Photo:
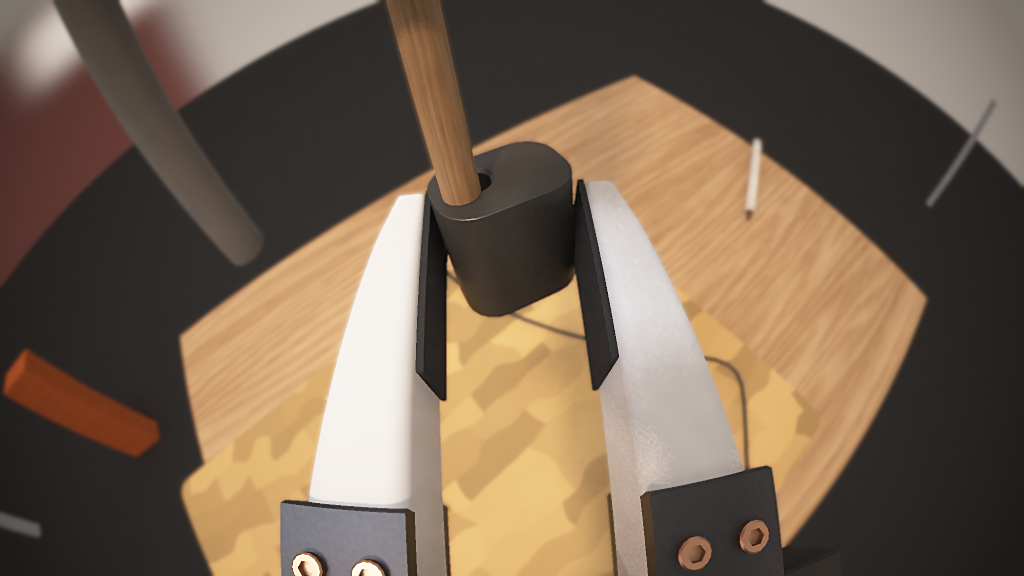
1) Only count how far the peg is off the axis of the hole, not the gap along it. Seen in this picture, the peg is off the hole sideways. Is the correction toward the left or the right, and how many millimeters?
Toward the right, 2.0 mm
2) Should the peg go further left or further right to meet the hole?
right
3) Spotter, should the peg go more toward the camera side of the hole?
No
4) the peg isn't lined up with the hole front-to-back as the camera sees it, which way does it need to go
back, away from the camera
